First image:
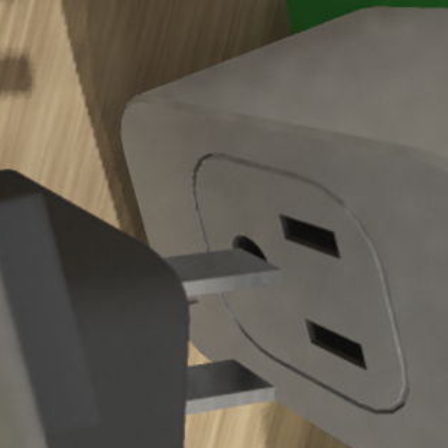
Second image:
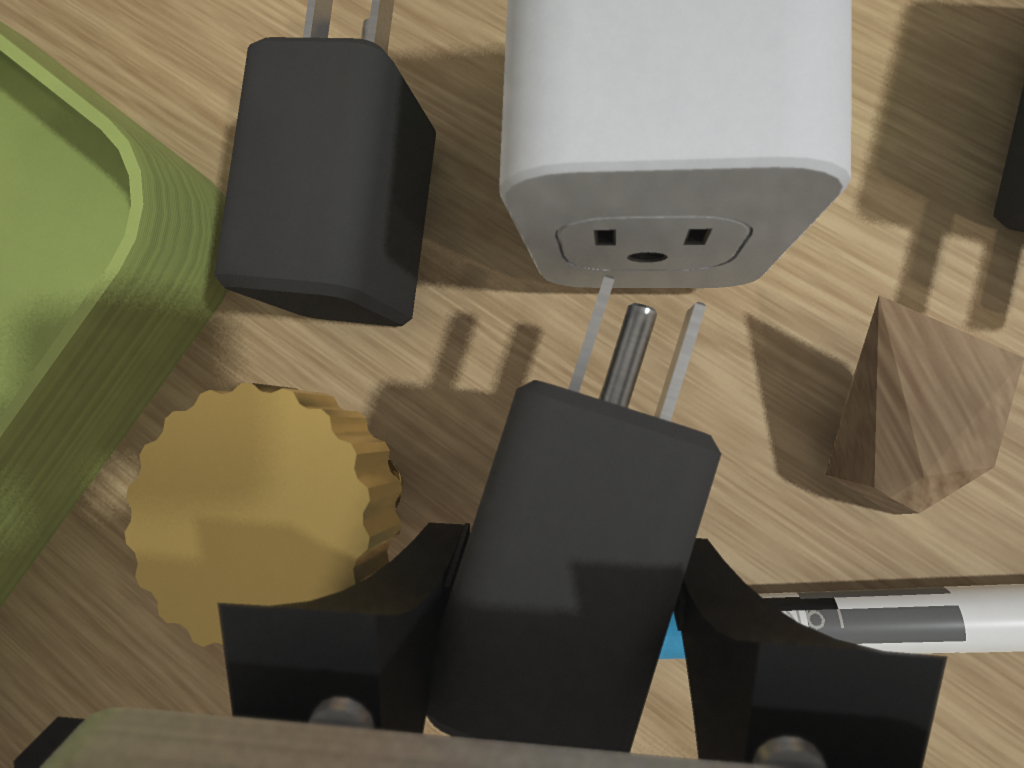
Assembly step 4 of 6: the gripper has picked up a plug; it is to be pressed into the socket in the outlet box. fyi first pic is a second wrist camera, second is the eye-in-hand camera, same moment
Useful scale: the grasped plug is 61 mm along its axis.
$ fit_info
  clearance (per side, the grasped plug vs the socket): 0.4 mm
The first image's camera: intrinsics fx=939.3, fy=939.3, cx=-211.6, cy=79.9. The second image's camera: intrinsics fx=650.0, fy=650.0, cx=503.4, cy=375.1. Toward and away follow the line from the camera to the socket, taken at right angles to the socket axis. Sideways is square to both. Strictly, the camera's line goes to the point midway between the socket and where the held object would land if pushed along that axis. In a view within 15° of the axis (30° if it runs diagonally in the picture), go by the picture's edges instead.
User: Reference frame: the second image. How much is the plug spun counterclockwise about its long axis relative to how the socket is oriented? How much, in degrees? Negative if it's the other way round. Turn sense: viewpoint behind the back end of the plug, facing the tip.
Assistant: -4
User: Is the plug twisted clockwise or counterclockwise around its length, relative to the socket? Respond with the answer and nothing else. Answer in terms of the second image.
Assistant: Clockwise
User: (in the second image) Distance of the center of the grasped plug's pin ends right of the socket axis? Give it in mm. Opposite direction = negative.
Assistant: 0
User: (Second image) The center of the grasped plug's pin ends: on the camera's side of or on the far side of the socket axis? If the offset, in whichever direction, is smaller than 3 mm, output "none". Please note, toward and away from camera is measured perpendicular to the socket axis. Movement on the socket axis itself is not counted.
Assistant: none
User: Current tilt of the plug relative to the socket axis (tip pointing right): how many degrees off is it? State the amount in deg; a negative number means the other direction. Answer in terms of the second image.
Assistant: 15
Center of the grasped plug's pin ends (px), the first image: [226, 303]
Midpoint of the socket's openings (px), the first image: [287, 275]
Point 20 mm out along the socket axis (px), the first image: [130, 343]
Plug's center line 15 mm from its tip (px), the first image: [103, 320]
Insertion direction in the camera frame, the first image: [0.93, -0.33, 0.16]
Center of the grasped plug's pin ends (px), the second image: [648, 300]
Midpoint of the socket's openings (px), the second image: [648, 247]
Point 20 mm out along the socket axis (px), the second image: [645, 381]
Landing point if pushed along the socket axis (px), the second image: [649, 247]
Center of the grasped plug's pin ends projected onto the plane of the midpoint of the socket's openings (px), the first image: [288, 276]
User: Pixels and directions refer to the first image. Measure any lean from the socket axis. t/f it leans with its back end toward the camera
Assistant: true
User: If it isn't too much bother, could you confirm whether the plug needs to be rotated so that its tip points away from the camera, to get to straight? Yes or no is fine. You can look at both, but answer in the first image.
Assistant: No
